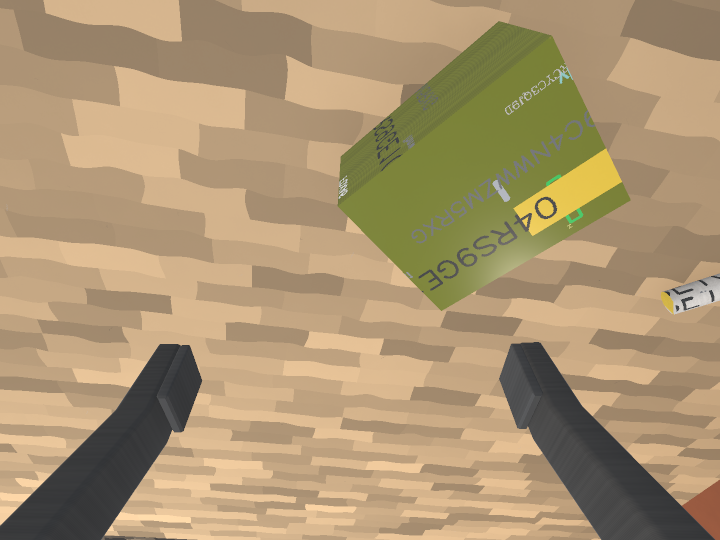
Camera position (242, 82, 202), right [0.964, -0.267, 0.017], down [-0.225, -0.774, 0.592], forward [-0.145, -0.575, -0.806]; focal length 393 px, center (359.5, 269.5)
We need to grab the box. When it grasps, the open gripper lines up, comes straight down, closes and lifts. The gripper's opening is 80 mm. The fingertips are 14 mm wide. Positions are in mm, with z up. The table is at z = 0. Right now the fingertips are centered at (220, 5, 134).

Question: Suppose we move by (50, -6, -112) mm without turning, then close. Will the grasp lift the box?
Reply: No.
